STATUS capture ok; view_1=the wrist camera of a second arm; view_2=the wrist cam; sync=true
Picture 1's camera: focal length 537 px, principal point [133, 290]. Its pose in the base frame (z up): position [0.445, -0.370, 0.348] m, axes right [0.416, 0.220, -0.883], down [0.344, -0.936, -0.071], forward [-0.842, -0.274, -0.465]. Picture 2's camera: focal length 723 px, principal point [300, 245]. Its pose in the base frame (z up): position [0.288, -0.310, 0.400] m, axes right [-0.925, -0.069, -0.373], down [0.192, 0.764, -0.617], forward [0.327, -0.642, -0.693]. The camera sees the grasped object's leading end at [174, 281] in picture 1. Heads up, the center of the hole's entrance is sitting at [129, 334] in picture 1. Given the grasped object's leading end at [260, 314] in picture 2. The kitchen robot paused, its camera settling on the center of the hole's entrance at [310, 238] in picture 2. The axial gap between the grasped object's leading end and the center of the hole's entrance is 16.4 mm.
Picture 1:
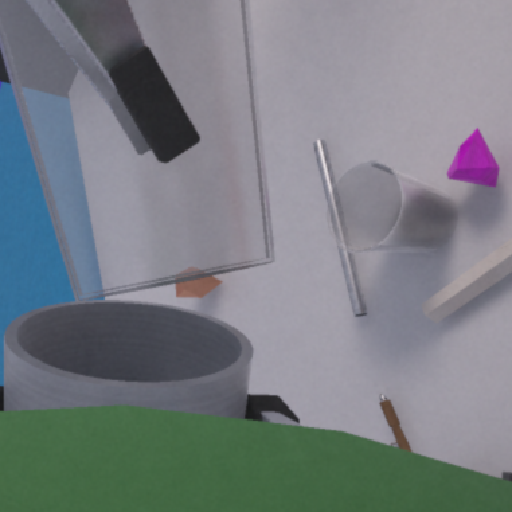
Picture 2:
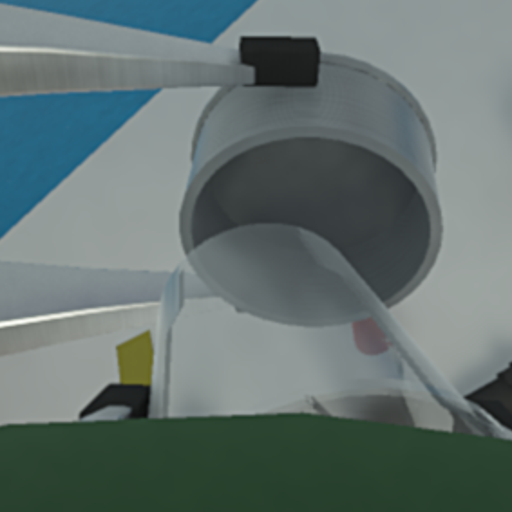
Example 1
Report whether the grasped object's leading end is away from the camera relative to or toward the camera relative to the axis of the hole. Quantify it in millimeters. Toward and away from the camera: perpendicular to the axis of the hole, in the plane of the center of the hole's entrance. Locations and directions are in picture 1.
Toward, 9.1 mm

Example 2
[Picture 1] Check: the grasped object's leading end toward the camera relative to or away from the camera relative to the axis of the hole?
Toward

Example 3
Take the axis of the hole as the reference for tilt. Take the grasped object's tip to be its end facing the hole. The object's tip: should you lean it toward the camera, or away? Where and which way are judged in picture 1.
away

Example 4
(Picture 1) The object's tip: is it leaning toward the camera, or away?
toward

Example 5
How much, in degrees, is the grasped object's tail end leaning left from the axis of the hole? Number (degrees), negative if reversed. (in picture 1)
16

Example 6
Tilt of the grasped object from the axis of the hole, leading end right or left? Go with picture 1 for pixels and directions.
Right

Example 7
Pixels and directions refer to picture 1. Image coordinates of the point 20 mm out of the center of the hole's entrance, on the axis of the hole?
[135, 253]

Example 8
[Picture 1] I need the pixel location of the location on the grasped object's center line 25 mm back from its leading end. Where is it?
[151, 168]

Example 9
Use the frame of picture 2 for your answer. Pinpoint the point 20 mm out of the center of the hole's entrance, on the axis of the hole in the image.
[307, 301]

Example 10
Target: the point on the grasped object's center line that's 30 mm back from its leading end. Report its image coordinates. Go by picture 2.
[288, 401]

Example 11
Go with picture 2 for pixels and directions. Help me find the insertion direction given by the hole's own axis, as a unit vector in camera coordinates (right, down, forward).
[0.04, -0.66, 0.75]

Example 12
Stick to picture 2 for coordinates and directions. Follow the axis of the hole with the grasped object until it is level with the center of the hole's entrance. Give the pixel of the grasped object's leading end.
[266, 263]

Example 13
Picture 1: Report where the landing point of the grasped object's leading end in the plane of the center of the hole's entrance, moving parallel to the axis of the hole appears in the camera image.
[167, 351]
